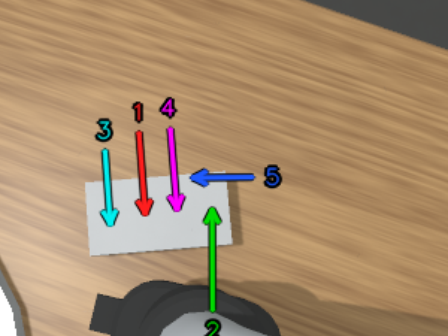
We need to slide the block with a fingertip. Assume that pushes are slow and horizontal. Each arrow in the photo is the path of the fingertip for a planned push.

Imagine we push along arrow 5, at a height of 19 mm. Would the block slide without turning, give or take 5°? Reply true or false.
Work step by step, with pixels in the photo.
The push goes from [252, 177] to [193, 177].
In the photo, it goes mostly left.
The center of mass is at [158, 214].
The push's line passes above the center of mass.
Pushing left, above the center of mass, turns it counterclockwise.
Answer: false
